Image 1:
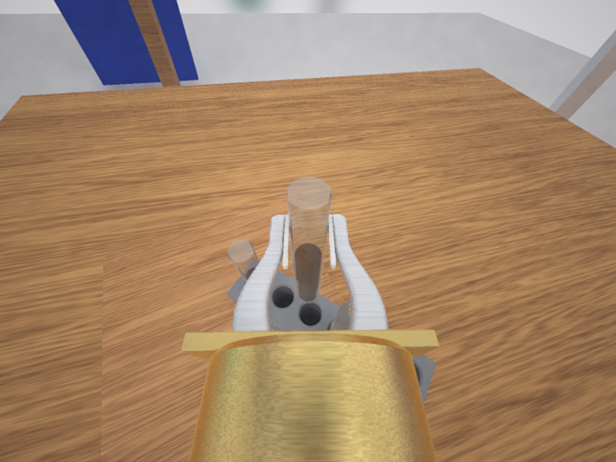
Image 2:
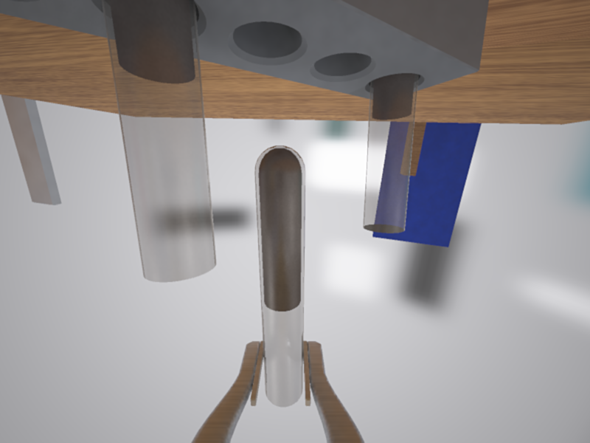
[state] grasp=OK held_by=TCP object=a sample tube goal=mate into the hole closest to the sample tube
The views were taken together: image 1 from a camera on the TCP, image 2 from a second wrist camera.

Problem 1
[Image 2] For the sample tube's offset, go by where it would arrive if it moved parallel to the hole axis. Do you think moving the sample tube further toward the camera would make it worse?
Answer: No

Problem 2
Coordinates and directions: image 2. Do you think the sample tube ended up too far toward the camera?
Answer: No

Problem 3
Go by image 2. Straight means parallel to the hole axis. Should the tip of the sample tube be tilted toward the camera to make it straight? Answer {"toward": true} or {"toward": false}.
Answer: {"toward": false}

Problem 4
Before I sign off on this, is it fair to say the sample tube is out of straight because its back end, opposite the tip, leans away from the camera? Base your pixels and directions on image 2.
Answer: Yes

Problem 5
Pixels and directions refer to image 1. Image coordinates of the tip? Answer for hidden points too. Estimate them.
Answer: (307, 295)

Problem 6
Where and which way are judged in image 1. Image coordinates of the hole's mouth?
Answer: (310, 313)

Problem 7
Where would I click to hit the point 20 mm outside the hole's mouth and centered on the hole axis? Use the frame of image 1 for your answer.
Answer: (310, 308)

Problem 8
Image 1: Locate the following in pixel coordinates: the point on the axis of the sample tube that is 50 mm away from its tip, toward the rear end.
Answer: (308, 267)

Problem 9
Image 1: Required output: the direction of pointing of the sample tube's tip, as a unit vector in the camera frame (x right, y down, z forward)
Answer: [-0.01, 0.59, 0.81]

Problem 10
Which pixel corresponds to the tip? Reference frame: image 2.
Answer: (279, 145)

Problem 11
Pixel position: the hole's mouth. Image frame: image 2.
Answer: (268, 47)

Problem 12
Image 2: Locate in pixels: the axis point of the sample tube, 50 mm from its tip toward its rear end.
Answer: (281, 266)

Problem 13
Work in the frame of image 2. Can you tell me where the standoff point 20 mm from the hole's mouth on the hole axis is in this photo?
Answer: (270, 116)

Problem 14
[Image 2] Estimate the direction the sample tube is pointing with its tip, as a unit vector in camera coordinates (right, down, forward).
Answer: [0.00, -0.96, -0.28]

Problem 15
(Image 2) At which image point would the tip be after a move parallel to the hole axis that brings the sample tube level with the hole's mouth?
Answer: (278, 60)

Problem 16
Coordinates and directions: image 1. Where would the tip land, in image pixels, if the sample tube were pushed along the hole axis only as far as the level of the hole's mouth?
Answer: (307, 303)

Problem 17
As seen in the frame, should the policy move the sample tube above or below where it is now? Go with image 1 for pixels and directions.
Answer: Below

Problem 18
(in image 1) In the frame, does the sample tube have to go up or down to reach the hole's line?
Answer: It has to go down in the frame.

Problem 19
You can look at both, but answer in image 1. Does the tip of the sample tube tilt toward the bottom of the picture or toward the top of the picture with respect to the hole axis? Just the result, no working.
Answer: down

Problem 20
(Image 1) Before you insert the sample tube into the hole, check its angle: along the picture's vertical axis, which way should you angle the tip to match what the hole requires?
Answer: Up
